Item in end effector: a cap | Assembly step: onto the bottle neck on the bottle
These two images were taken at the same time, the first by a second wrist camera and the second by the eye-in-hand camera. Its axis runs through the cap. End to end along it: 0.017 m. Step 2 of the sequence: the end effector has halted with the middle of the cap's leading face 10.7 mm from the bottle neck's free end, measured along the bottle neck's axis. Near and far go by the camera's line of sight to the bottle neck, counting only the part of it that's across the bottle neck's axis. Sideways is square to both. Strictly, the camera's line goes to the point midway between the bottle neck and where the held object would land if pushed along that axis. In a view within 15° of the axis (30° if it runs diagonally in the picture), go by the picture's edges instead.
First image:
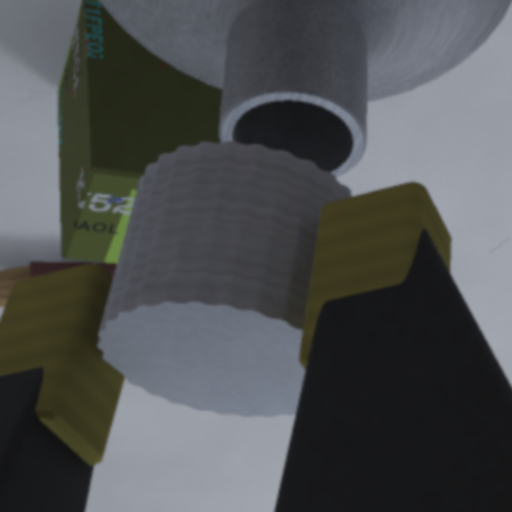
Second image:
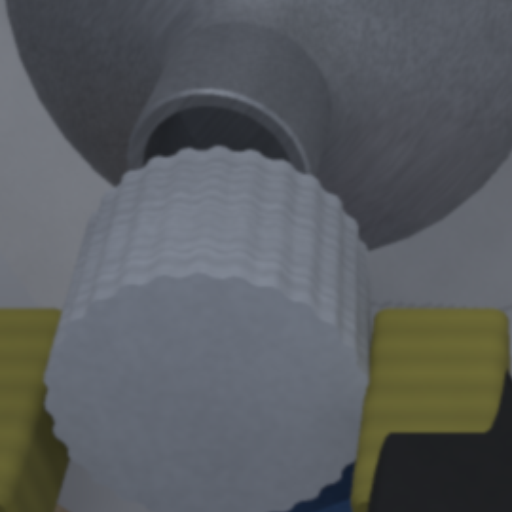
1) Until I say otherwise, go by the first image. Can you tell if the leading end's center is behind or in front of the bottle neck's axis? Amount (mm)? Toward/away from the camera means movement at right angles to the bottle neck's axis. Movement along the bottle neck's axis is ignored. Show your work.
The first image: leading end at (254, 213), bottle neck at (293, 141)
The second image: leading end at (228, 272), bottle neck at (219, 174)
Let g be the gap along the axis, d the offset away from the first image's camera, and s the offset to the right in the first image
s ≈ -3.5 mm
In the first image it looks 7.3 mm out along the axis: 0.76 g + 0.65 d + 0.01 s = 7.3
In the second image it looks 6.8 mm out along the axis: 0.52 g - 0.85 d - 0.04 s = 6.8
Solving: g = 10.7 mm, d = -1.3 mm
Final answer: 1.3 mm in front
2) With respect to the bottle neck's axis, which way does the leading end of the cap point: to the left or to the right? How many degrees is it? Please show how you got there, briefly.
Leading end at (254, 213)
10 mm back along its center line: (236, 300)
If it were straight, that would be at (248, 298)
The difference has a component of 11.4 px to the left
At about 10.97 px/mm, that's 11.4 / 10.97 = 1.0 mm
Its rear end leans asin(1.0 / 10) = 6° that way, so its leading end points to the right
Final answer: 6° right
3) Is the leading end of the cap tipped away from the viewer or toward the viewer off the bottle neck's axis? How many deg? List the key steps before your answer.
Leading end at (254, 213)
10 mm back along its center line: (236, 300)
If it were straight, that would be at (248, 298)
The difference has a component of 2.6 px away from the viewer
At about 5.74 px/mm, that's 2.6 / 5.74 = 0.5 mm
Its rear end leans asin(0.5 / 10) = 3° that way, so its leading end points toward the viewer
Final answer: 3° toward
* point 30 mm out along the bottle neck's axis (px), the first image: (280, 394)
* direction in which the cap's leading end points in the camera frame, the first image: [0.06, -0.87, 0.49]
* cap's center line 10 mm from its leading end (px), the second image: (218, 347)
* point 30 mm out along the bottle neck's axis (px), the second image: (132, 394)
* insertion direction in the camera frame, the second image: [0.00, -0.63, 0.77]
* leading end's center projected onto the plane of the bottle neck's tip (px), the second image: (252, 204)
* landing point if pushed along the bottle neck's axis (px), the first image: (260, 130)
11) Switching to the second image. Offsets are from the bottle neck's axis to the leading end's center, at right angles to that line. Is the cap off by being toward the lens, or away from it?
Away from the lens, 1.5 mm.
